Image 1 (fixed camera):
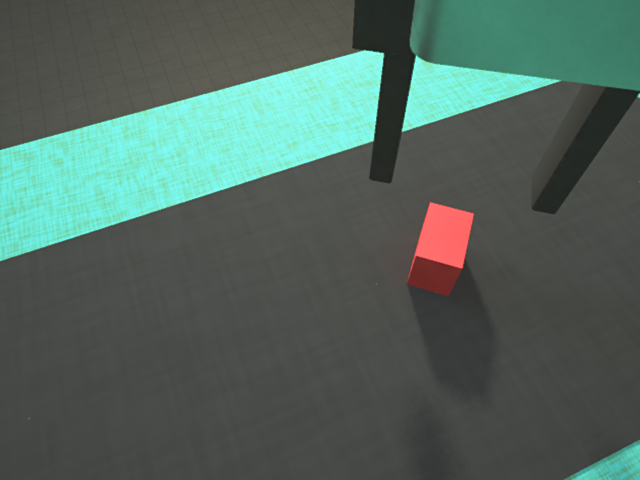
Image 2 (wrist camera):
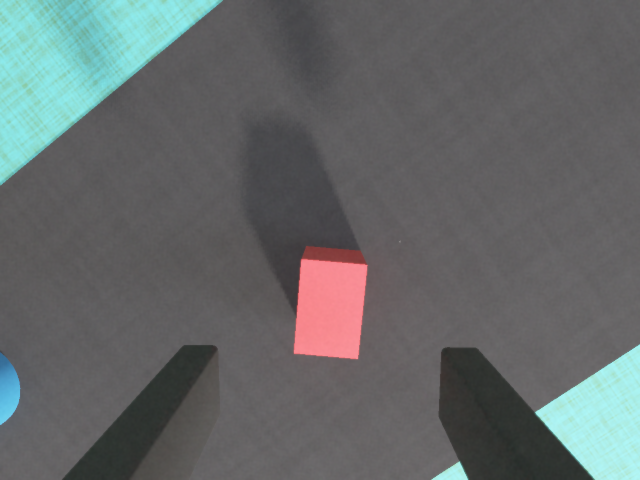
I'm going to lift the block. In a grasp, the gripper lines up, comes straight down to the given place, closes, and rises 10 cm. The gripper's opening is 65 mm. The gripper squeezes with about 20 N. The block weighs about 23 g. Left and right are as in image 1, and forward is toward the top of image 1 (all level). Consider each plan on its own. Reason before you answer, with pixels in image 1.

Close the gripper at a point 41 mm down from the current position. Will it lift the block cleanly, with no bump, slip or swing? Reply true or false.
Open fingertips: (386, 215) and (503, 238)
Their height above the table: 19 mm
Way in: clear.
The fingers overlap it by 12 mm from their tips.
Width at the pads: 23 mm
Once gripped, the pads press on it head-on.
Weight: about 23 g
Center of mass: (439, 249), 12 mm horizontally from the middle of where it's gripped
The pads can hold that.
Answer: true

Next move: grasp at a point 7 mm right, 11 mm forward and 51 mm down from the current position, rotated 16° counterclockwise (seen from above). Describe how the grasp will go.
Open fingertips: (394, 222) and (505, 218)
Their height above the table: 10 mm
Way in: clear.
The fingers overlap it by 22 mm from their tips.
They meet a corner or a slope.
That's too steep for friction to hold.
Answer: It slips out as the fingers close.

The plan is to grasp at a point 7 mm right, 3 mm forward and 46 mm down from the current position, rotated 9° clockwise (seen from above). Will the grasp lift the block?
Open fingertips: (398, 208) and (511, 246)
Their height above the table: 15 mm
Way in: clear.
The fingers overlap it by 17 mm from their tips.
Width at the pads: 23 mm
Once gripped, the pads press on it head-on.
Weight: about 23 g
Center of mass: (439, 249), 14 mm horizontally from the middle of where it's gripped
The pads can hold that.
Answer: Yes.
